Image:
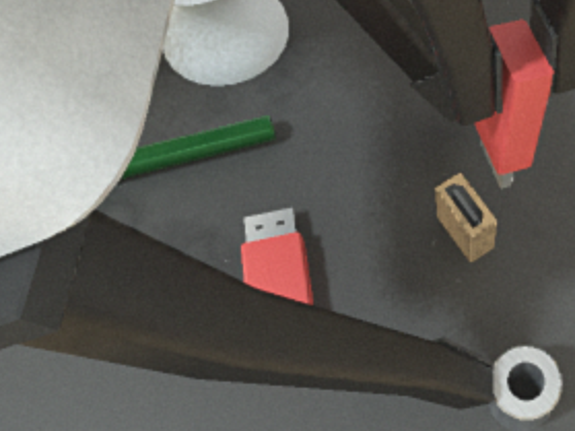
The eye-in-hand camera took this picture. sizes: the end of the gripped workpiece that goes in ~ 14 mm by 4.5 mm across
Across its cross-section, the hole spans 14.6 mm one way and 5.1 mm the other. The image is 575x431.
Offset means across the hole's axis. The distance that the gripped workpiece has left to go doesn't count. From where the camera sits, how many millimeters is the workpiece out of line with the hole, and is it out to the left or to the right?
8.3 mm, to the right
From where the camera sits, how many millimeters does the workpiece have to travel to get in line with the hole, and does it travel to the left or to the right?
8.3 mm, to the left
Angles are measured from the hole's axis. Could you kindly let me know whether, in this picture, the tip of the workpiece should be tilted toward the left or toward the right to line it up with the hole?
The tip should be tilted toward the right.
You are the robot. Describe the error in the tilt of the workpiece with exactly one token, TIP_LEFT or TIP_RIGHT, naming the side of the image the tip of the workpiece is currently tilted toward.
TIP_LEFT
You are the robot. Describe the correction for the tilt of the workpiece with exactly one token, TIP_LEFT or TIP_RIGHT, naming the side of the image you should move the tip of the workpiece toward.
TIP_RIGHT
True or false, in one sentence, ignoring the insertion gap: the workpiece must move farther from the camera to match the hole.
False, it must not move farther from the camera.
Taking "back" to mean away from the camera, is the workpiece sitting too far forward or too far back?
too far back
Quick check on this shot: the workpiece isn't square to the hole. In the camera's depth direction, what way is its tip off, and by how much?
Toward the camera, 7.3°
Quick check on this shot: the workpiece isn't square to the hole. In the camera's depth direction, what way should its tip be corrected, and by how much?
Away from the camera, 7.3°
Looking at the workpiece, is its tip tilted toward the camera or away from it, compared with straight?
toward
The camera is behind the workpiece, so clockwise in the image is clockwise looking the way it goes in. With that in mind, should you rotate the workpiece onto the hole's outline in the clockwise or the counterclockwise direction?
Rotate it in the counterclockwise direction.
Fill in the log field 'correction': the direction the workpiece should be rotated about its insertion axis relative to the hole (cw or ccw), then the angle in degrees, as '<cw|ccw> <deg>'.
ccw 14.2
